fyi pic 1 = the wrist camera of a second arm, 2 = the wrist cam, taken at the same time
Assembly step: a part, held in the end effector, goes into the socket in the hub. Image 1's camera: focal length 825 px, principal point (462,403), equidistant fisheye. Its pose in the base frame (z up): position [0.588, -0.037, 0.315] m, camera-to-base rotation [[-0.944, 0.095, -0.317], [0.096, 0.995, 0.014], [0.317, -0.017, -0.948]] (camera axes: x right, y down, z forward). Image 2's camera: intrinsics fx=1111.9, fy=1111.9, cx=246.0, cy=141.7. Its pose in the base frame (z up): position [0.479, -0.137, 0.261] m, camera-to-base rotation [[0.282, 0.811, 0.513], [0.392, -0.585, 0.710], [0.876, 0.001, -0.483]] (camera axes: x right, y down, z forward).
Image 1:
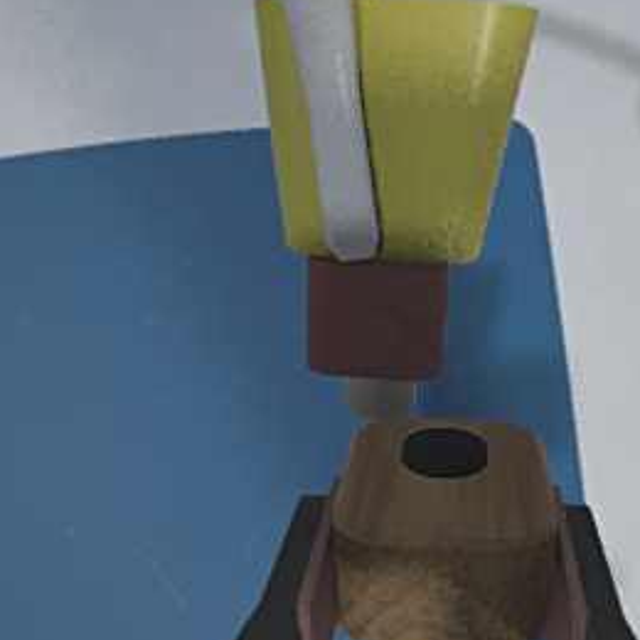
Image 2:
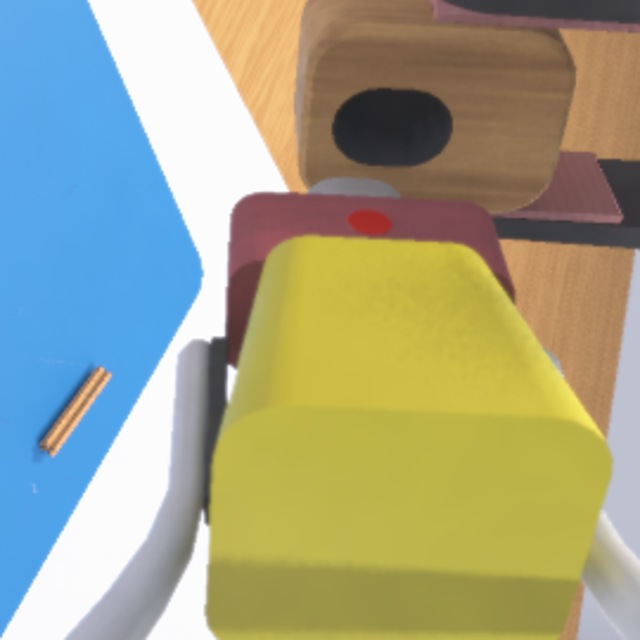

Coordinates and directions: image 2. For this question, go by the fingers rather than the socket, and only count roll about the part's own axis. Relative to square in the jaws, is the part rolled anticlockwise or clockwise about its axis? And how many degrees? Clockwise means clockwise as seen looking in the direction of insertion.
2.2 degrees clockwise
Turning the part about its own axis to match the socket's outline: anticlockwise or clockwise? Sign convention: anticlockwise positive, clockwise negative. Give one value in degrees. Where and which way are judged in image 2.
0.4
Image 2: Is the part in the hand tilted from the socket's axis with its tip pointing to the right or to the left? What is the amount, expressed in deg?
0.4 degrees left
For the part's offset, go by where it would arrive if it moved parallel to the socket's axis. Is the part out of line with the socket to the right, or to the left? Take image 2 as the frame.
left
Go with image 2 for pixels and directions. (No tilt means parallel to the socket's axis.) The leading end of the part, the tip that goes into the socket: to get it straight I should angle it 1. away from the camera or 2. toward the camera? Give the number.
2
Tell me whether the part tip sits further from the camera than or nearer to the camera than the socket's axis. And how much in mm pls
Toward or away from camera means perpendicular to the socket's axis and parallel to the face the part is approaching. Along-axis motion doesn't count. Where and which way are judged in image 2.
7.8 mm further
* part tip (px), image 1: (379,401)
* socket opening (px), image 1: (444,451)
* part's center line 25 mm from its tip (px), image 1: (388,221)
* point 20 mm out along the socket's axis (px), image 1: (449,309)
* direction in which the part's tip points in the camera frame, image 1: [-0.08, 0.92, 0.39]
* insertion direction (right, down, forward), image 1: [-0.04, 0.92, 0.40]
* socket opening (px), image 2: (392,128)
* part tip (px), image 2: (351,209)
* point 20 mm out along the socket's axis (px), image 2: (411,222)
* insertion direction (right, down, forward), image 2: [0.00, -0.54, 0.84]
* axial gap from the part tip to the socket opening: 5.0 mm
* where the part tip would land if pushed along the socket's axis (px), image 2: (348,186)
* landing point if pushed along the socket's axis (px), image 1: (379,434)
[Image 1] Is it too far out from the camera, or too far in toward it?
Too far out from the camera, 5.1 mm.
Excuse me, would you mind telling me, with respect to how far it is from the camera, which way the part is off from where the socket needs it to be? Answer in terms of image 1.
Too far from the camera
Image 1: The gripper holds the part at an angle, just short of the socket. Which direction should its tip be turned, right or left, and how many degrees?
Right, 2.1 degrees
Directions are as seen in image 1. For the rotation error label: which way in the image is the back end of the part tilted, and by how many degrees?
Right, 2.1°
